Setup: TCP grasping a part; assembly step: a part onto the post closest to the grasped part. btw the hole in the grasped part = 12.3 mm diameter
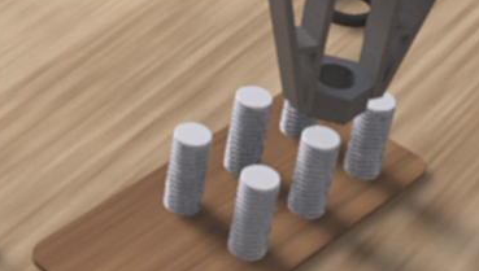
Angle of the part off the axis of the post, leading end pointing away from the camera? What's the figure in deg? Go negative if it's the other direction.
2
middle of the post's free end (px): (321, 137)
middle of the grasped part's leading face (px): (329, 102)
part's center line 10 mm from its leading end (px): (335, 76)
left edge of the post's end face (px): (302, 132)
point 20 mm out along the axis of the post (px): (333, 84)
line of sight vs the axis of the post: 53 degrees
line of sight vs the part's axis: 52 degrees
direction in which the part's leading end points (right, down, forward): [-0.06, 0.79, 0.62]
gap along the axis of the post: 13 mm
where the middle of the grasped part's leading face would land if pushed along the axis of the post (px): (321, 137)
